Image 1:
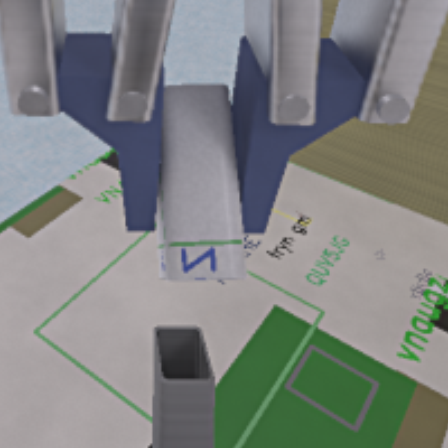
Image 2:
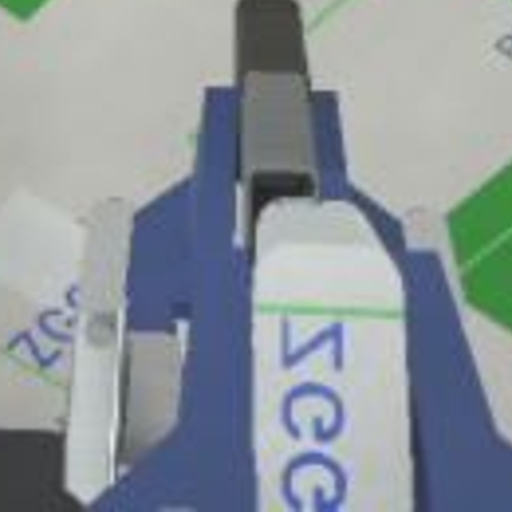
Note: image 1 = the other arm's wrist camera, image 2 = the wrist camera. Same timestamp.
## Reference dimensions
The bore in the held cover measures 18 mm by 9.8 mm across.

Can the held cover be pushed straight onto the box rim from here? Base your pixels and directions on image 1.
No. Tilt the held cover's back end 5 deg to the right and 24 deg toward the viewer, pivoting on its leading end. Move the held cover 3.0 mm to the left and 0.5 mm toward the viewer. Then push it straight on.
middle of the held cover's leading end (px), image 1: x=200, y=278
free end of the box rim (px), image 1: x=182, y=352
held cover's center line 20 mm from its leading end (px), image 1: x=191, y=165
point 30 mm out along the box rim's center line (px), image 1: x=184, y=190
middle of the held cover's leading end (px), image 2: x=314, y=307
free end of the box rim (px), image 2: x=281, y=232
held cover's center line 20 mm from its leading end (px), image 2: x=323, y=352
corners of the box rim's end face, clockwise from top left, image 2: x=246, y=162, x=318, y=164, x=316, y=301, x=244, y=298
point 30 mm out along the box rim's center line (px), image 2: x=296, y=420
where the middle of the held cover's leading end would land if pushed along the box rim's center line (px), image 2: x=305, y=232
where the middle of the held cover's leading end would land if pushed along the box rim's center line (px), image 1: x=199, y=352
